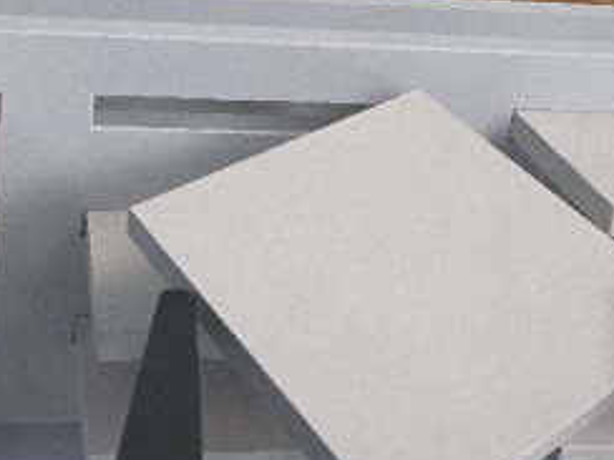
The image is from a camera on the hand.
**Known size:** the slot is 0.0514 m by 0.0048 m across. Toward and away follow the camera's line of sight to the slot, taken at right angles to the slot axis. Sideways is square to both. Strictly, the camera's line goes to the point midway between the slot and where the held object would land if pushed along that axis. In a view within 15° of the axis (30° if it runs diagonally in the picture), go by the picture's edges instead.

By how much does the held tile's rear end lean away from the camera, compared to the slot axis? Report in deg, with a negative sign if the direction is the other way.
27
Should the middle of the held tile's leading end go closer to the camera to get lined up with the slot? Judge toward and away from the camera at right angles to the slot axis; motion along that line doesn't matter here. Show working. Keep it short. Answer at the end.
Leading end at (284, 153), slot at (264, 117)
Gap along the axis ≈ 14.3 mm
Pushed straight in, it lands at (261, 109)
Its miss has a component of 8.8 px closer to the camera
Scale that way ≈ 6.02 px/mm
Offset = 8.8 / 6.02 = 1.5 mm
Final answer: no
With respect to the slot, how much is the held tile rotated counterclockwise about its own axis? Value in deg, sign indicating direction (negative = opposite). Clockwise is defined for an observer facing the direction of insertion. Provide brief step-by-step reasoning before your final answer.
Across its leading end, its midline runs from (126, 219) to (415, 98)
Matched to the slot, that would run from (129, 206) to (411, 110)
So it's rolled about 5° counterclockwise
Final answer: 5
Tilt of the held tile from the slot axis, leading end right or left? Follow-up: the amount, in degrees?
17° left
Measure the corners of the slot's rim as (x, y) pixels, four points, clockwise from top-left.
(94, 96), (430, 108), (425, 136), (91, 127)
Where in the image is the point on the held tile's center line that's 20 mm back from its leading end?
(387, 252)
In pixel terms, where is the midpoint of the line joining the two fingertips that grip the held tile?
(424, 303)
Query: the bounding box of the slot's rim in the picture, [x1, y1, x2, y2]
[91, 96, 430, 136]
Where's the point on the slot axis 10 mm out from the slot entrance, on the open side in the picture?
(280, 148)
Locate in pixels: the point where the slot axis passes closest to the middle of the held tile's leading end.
(287, 162)
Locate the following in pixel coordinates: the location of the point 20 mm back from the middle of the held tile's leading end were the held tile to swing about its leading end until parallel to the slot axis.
(324, 232)
